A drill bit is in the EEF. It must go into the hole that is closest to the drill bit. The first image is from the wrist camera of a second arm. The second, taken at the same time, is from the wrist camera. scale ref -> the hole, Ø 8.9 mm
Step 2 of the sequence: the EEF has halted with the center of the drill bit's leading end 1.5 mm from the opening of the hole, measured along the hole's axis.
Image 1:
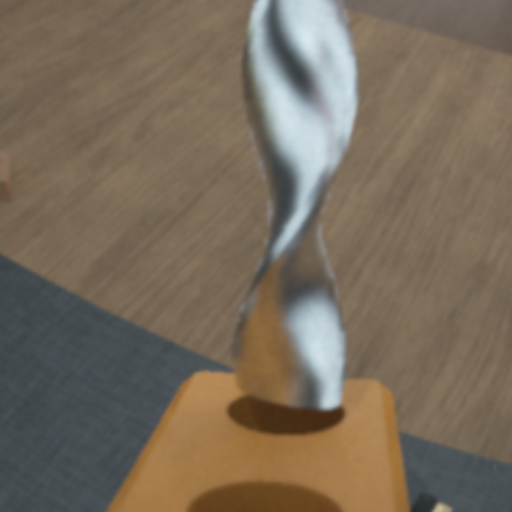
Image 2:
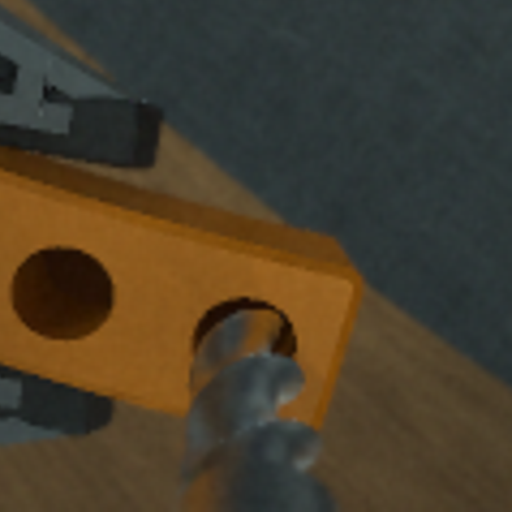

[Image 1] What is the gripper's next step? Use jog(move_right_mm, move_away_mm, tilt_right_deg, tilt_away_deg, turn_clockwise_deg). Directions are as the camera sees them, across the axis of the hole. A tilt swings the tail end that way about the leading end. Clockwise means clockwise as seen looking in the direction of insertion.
jog(0.0, 0.0, 0, 0, 0)

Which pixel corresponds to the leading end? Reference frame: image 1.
(287, 394)

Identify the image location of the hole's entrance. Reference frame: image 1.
(286, 411)

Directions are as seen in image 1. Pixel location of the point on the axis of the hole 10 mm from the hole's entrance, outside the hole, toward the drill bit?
(292, 291)

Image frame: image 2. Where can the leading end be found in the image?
(244, 347)

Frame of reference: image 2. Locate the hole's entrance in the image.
(244, 344)

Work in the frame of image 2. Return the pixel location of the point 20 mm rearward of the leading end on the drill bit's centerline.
(247, 394)

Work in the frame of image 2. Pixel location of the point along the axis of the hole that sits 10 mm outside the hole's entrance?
(245, 366)

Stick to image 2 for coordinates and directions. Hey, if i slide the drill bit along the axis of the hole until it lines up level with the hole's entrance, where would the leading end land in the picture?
(244, 344)

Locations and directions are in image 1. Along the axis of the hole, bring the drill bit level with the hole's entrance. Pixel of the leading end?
(286, 411)
